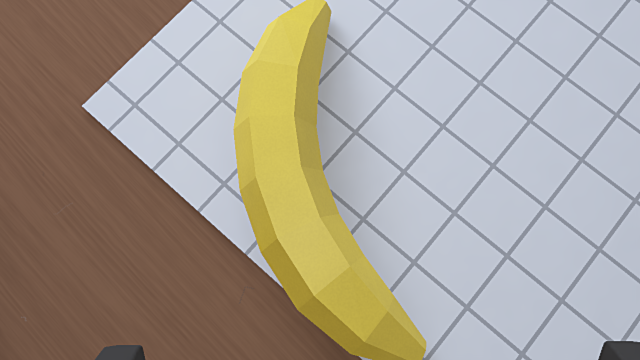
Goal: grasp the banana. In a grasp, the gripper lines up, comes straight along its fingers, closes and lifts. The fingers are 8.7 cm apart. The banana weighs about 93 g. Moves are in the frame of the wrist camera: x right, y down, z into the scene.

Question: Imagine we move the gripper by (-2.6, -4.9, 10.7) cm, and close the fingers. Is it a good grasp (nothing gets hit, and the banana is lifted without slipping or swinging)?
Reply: Yes.

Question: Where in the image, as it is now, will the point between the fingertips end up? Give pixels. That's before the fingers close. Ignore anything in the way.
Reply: (281, 142)

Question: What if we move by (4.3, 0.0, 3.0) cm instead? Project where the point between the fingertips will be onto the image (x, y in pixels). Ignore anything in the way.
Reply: (531, 313)

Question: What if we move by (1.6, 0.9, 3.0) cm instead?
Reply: (421, 348)
